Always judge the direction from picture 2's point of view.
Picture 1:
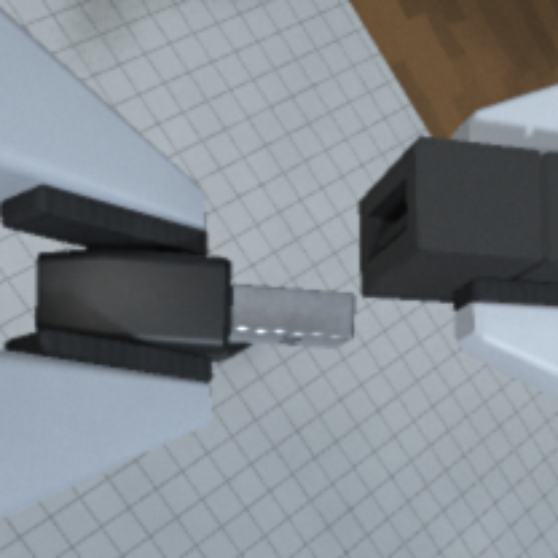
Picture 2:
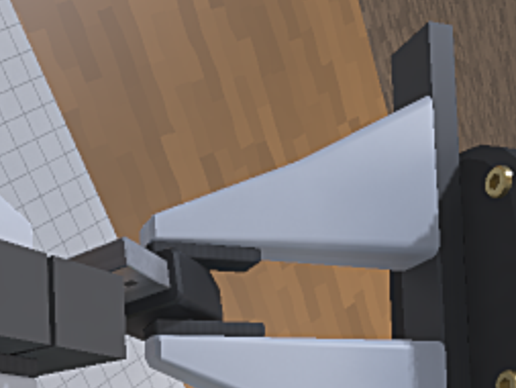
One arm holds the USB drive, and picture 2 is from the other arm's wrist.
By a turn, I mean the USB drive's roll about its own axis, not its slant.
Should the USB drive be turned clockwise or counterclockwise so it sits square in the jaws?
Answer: Clockwise

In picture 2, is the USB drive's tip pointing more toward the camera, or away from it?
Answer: Toward
